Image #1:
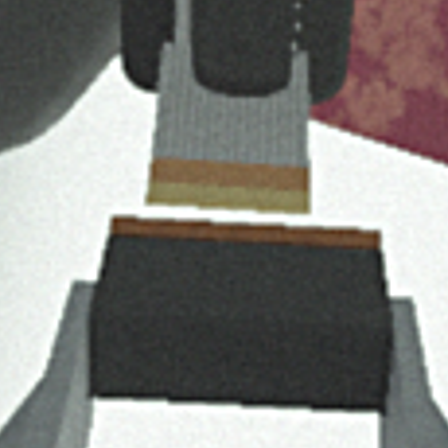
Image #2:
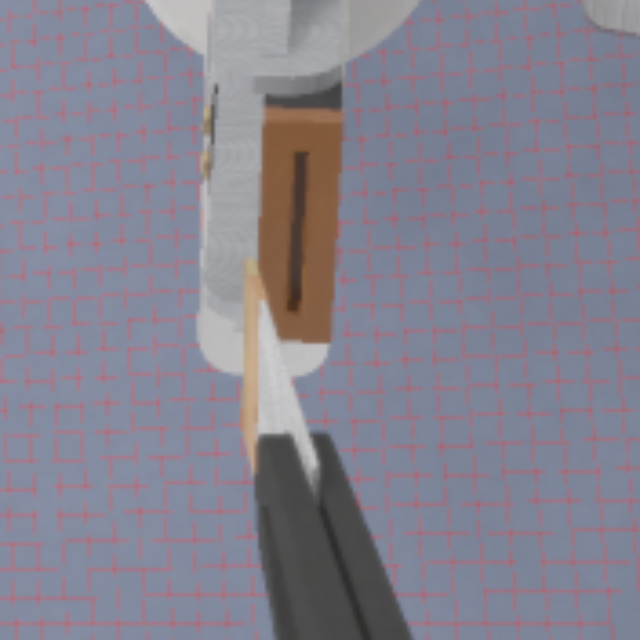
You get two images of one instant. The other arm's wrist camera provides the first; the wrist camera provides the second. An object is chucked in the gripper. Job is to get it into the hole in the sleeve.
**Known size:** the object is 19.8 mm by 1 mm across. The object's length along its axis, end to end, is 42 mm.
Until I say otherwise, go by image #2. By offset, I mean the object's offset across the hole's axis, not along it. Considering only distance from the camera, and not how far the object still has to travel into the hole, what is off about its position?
It is too far from the camera
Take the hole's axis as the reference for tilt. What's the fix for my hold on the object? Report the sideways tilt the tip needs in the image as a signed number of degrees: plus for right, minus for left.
9°
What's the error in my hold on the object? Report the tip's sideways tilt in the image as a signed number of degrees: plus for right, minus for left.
-9°
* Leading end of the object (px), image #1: [228, 207]
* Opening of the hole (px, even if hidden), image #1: [244, 261]
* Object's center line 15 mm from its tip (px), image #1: [230, 145]
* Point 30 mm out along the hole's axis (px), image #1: [249, 158]
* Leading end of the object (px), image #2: [248, 345]
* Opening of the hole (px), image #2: [297, 234]
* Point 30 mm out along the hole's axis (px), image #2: [297, 344]
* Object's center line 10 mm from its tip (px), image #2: [260, 390]
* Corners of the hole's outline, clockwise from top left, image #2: [295, 152], [308, 153], [300, 313], [287, 312]
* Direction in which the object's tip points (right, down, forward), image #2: [0.00, -0.36, 0.93]
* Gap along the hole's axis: 26 mm
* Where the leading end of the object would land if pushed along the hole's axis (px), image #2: [254, 249]
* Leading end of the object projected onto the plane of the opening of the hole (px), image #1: [220, 303]
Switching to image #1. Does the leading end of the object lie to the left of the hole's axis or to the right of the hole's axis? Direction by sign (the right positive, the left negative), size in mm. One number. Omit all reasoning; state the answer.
-2
